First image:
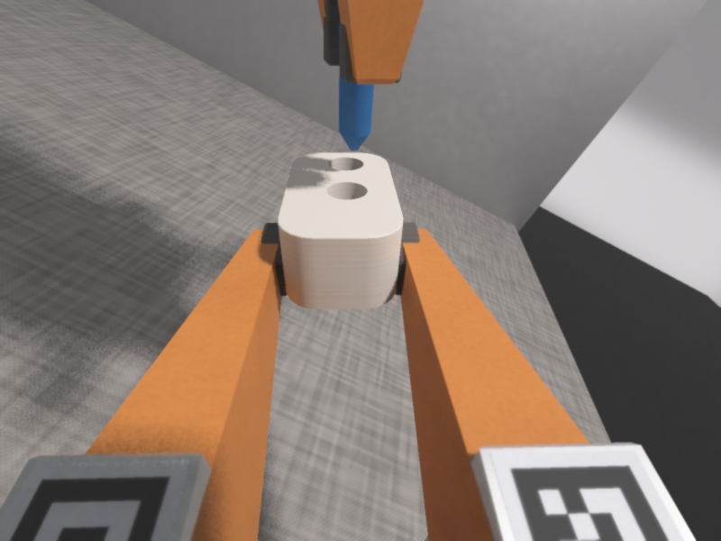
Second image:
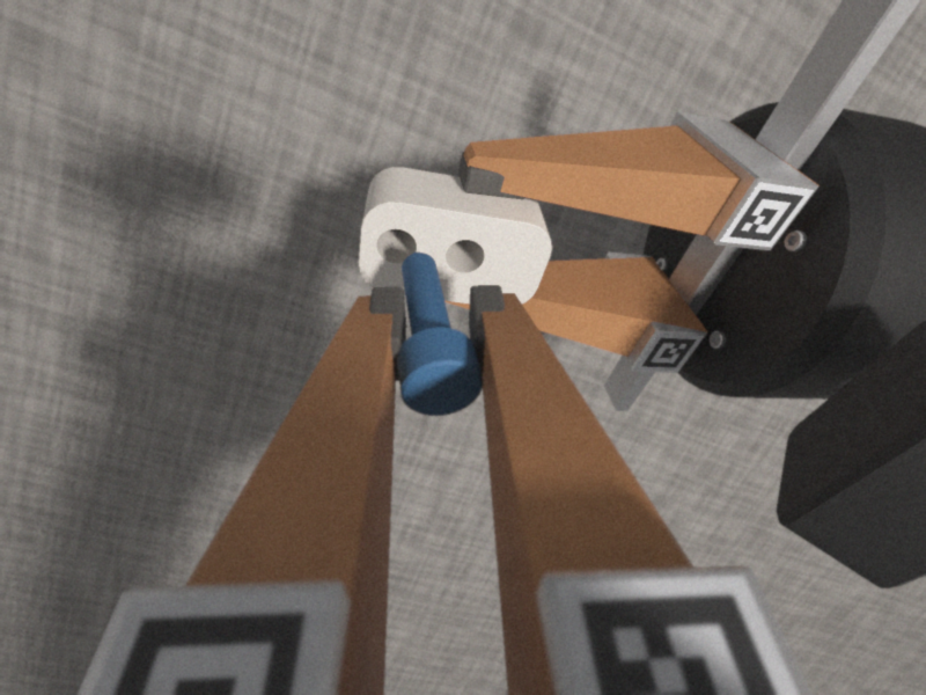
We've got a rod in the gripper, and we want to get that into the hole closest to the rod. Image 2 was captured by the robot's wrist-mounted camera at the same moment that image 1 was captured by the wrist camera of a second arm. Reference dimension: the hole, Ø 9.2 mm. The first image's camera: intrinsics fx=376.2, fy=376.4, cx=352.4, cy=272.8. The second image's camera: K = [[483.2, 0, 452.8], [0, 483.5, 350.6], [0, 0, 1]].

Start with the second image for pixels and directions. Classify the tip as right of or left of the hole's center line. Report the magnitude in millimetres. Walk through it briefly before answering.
Tip at (416, 255), hole at (396, 246)
Gap along the axis ≈ 5.4 mm
Pushed straight in, it lands at (417, 242)
Its miss has a component of 20.0 px right
Scale that way ≈ 4.37 px/mm
Offset = 20.0 / 4.37 = 4.6 mm
Answer: right, 4.6 mm
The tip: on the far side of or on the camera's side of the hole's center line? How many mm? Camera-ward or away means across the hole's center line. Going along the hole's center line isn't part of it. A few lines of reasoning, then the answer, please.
The second image: tip at (416, 255), hole at (396, 246)
The first image: tip at (354, 148), hole at (345, 163)
Let g be the gap along the axis, d the offset away from the second image's camera, and s the offset to the right in the second image
s ≈ 4.6 mm
In the second image it looks 1.5 mm out along the axis: 0.54 g + 0.84 d - 0.03 s = 1.5
In the first image it looks 3.4 mm out along the axis: 0.93 g - 0.03 d - 0.36 s = 3.4
Solving: g = 5.4 mm, d = -1.5 mm
Answer: camera's side, 1.5 mm
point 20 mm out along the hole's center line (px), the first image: (346, 77)
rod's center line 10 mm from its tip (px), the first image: (355, 106)
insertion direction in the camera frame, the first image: [-0.01, 0.80, 0.60]
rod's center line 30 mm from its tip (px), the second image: (434, 350)
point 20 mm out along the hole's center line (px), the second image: (392, 301)
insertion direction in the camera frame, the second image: [-0.04, -0.70, 0.71]
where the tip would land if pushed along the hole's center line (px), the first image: (353, 170)
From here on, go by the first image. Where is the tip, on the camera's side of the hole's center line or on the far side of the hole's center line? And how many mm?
camera's side, 4.4 mm
